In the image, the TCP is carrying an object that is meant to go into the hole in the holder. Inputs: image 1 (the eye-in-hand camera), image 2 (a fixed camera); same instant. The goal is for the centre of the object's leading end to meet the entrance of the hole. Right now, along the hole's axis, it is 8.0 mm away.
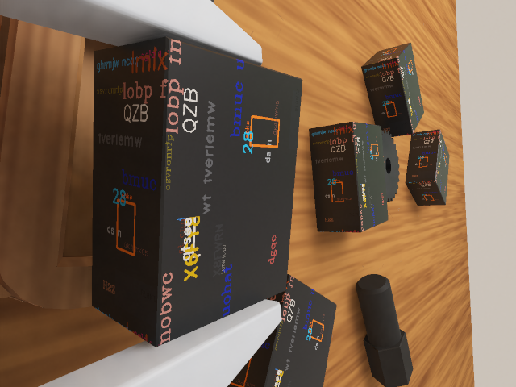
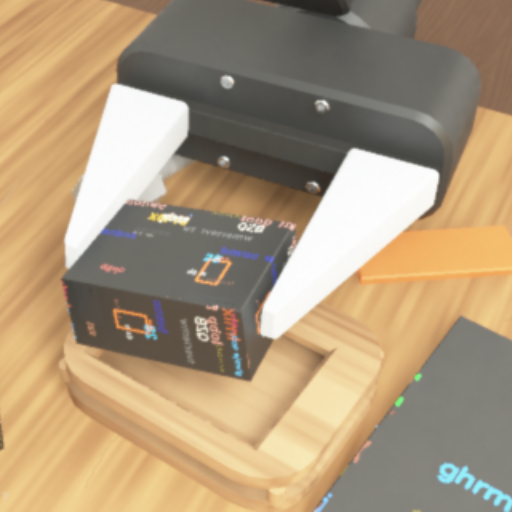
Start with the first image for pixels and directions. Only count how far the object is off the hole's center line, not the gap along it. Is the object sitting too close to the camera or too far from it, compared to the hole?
Too close

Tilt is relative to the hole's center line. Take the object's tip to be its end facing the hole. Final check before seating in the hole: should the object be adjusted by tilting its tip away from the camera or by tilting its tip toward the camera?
It should be adjusted by tilting its tip 4° toward the camera.

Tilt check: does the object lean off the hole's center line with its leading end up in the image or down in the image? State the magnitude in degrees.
Up, 10°

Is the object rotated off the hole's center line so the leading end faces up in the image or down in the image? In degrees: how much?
Up, 10°

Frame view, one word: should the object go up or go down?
up

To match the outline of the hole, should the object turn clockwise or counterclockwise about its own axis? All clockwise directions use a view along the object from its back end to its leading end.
Clockwise

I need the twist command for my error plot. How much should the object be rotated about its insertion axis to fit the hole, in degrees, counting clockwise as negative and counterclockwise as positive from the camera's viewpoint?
-11°
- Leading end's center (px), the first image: (169, 180)
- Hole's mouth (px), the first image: (154, 153)
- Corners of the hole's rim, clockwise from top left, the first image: (91, 19), (214, 82), (204, 256), (66, 257)
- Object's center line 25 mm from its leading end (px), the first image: (239, 193)
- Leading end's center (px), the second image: (190, 317)
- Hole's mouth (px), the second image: (211, 349)
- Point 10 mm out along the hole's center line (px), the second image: (212, 326)
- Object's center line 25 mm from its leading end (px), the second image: (179, 251)
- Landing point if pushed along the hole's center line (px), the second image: (190, 335)
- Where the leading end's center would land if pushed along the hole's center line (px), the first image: (150, 182)

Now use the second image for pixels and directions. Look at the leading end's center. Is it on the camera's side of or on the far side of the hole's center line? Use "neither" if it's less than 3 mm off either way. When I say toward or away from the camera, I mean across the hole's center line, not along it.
Far side

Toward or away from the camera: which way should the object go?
Toward the camera

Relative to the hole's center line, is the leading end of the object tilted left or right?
Right
